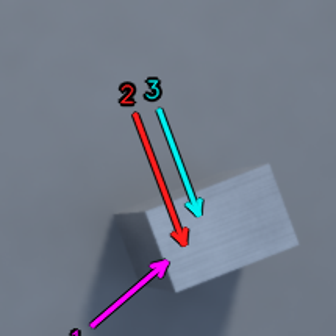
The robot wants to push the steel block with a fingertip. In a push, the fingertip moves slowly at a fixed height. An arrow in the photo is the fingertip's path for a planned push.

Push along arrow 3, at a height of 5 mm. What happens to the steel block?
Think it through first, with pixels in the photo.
The push goes from (159, 110) to (198, 214).
In the photo, it goes mostly down.
The center of mass is at (200, 228). Projected to the push's height, it's at (188, 228).
The push's line passes right of the center of mass.
Pushing down, right of the center of mass, turns it clockwise.
Answer: It slides, and turns clockwise by about 20° (seen from above).
